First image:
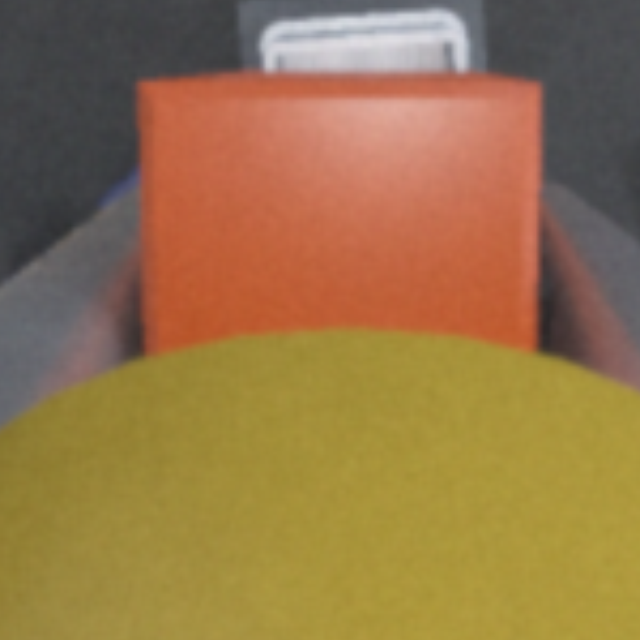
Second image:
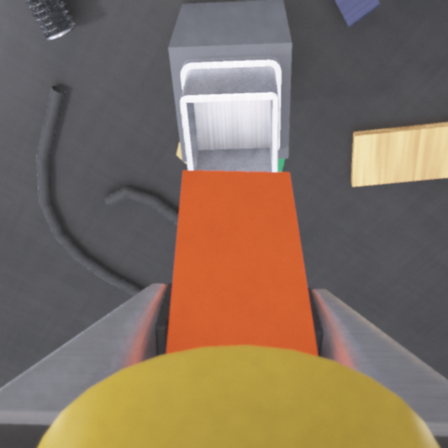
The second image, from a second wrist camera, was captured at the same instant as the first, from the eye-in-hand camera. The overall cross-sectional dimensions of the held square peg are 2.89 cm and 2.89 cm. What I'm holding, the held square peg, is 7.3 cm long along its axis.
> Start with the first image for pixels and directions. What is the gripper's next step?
Swing the held square peg's rear end 4 deg toward the bottom of the picture, pivoting on its leading end. Twist it 4 deg anticlockwise, as seen from its rear end. Shift the held square peg 1.8 mm to the right. Then slide it straight in.
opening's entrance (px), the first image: (370, 136)
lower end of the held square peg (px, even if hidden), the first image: (361, 184)
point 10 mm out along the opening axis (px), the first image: (371, 144)
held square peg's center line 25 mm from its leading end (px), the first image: (356, 206)
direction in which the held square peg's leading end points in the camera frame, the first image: [0.03, -0.17, 0.99]
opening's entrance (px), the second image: (231, 142)
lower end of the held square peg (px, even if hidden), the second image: (234, 212)
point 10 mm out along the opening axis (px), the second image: (230, 155)
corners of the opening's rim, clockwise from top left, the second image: (185, 102), (273, 99), (272, 178), (194, 180)
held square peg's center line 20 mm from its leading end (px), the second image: (236, 257)
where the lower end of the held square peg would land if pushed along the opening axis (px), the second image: (236, 141)
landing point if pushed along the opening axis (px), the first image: (359, 138)
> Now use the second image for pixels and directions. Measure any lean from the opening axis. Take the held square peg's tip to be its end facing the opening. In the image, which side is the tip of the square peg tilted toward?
Left
